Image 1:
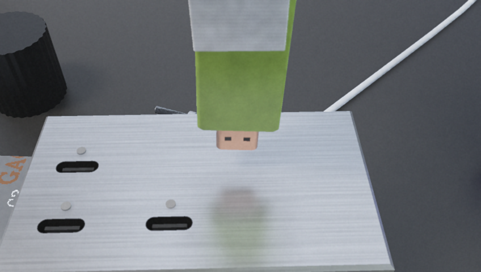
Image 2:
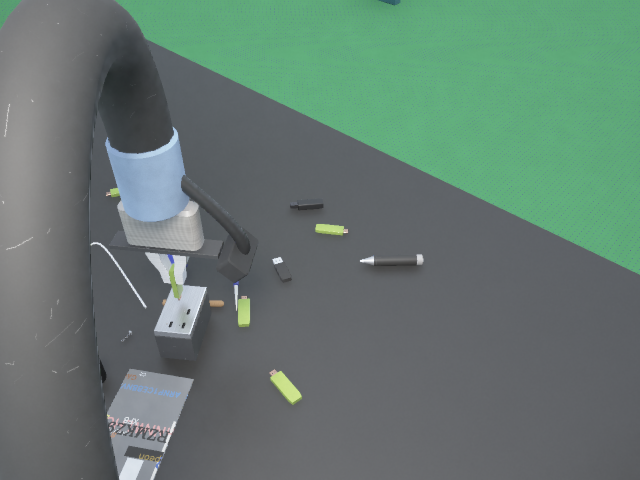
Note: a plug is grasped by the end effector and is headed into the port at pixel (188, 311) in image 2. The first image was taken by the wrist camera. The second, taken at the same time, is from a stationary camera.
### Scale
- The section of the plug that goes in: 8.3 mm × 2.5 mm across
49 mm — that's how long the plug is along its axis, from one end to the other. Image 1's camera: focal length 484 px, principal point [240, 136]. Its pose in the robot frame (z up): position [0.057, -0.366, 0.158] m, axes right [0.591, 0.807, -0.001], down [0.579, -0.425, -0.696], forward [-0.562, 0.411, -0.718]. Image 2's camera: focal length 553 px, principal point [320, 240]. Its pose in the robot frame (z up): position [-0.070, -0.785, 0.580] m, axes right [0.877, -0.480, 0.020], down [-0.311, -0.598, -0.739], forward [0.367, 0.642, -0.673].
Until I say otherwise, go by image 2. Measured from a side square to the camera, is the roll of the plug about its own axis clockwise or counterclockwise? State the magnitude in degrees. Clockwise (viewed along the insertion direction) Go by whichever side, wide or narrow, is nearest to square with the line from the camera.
Unclear from this view: probably between 38.0° clockwise and 6.0° counterclockwise. I'd look again from closer, or from another side.
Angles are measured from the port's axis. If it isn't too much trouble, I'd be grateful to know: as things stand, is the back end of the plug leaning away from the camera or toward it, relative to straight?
Away
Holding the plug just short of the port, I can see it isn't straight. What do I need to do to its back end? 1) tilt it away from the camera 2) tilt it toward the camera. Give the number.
2
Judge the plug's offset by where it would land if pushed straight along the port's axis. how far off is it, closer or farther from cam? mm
farther, 17.7 mm
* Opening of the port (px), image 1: [169, 223]
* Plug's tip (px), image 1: [236, 146]
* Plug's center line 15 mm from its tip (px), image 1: [239, 88]
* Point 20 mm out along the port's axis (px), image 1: [155, 153]
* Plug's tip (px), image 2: [179, 298]
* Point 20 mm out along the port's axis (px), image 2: [186, 300]
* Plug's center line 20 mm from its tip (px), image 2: [177, 285]
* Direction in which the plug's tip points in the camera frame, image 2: [0.00, 0.77, 0.64]
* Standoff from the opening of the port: 7.2 mm
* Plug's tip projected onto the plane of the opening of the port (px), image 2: [180, 302]
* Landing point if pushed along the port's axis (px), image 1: [237, 169]
